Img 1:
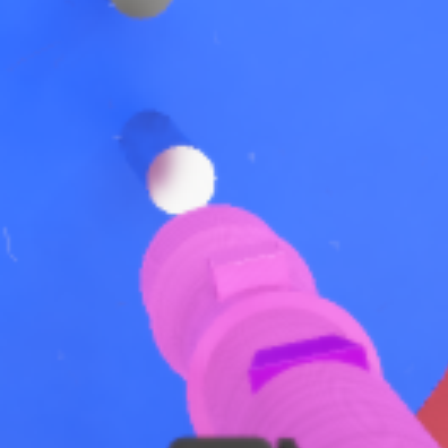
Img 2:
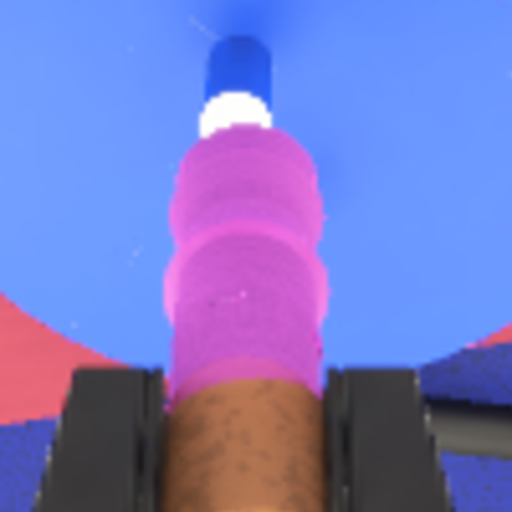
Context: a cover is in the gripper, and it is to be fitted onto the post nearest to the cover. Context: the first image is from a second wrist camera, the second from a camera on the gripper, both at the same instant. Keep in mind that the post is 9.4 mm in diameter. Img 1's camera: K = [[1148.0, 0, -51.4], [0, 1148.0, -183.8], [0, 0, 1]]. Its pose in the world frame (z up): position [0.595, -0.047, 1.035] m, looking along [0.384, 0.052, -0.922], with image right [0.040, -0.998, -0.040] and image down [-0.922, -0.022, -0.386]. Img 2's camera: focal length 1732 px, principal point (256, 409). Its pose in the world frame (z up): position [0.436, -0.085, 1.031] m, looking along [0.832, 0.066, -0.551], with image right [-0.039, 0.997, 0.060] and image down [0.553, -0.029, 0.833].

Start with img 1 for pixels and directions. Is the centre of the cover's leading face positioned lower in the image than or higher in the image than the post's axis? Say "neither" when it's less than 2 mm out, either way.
lower
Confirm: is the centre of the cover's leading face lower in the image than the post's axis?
yes
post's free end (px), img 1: (181, 180)
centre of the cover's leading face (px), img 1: (215, 279)
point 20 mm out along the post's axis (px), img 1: (220, 230)
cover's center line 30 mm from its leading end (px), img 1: (299, 411)
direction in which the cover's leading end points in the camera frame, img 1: [-0.02, 0.01, 1.00]
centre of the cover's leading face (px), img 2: (247, 186)
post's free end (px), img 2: (235, 125)
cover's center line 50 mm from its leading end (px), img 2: (244, 416)
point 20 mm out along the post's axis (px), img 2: (231, 193)
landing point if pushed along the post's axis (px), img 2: (251, 100)
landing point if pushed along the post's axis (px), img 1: (165, 207)
